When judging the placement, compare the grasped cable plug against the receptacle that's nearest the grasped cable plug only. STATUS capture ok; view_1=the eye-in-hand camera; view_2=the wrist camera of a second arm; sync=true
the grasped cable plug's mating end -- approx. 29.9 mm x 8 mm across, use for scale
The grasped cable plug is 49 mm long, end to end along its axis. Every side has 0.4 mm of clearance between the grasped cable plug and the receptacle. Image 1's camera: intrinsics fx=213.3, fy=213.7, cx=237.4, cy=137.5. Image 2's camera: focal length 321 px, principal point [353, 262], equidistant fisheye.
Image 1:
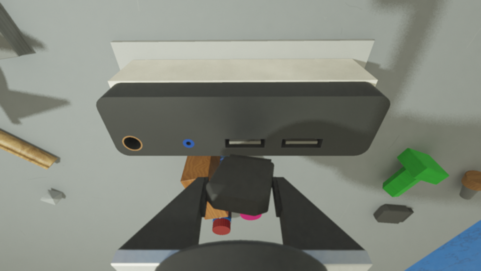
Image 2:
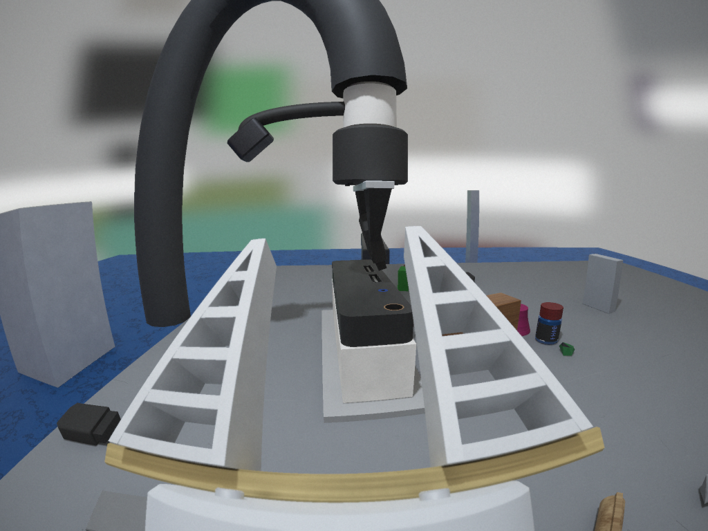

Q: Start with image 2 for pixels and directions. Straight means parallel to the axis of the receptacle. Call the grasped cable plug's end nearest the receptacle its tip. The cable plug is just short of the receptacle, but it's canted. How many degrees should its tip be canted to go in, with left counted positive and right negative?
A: +14°
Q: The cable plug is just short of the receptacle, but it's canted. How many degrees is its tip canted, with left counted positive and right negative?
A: -14°
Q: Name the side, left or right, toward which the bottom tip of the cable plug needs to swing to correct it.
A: left
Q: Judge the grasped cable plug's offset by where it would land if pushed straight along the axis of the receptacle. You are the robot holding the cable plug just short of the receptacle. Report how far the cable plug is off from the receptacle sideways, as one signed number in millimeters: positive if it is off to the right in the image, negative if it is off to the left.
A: +4.7 mm
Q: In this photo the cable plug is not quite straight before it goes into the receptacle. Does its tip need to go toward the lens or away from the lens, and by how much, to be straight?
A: Toward the lens, 16°
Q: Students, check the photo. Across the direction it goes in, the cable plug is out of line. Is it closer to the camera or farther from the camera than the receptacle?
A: Farther
